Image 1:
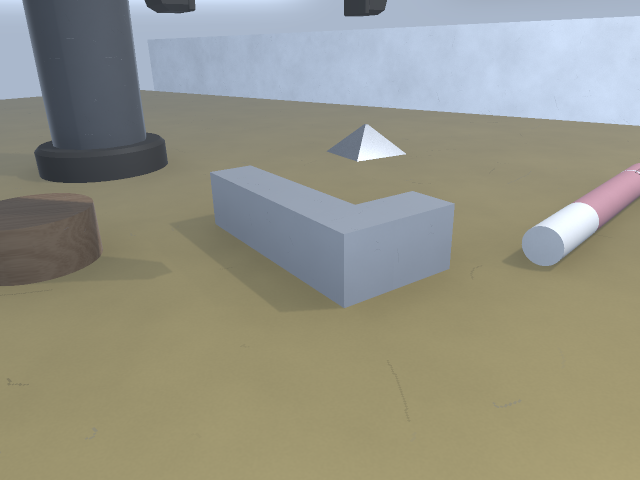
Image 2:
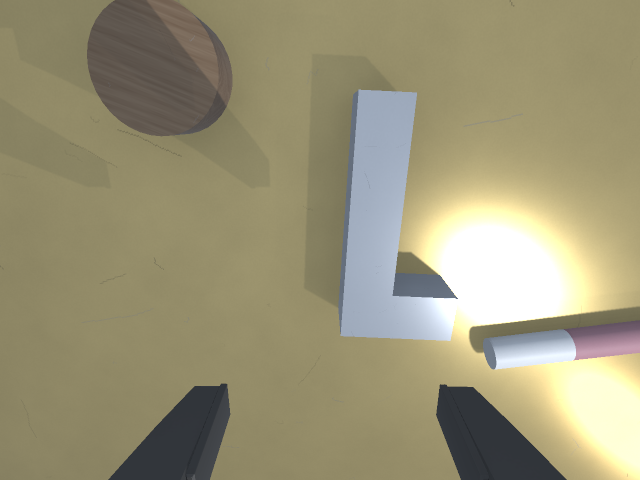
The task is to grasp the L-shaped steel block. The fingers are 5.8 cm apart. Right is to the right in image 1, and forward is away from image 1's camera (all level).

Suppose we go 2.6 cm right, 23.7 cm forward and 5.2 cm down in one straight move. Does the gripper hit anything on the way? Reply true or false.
false
